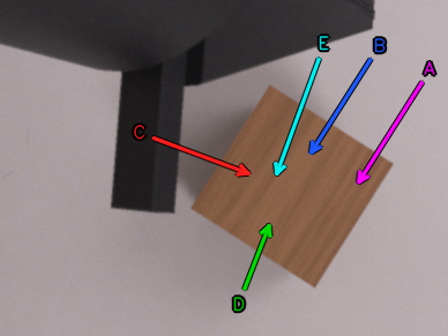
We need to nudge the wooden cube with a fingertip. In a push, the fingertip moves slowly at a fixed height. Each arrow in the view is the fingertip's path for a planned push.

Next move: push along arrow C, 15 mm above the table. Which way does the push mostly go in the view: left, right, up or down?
right

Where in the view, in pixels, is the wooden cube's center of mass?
[285, 186]

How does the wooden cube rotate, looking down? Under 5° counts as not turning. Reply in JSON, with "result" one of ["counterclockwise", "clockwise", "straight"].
{"result": "straight"}
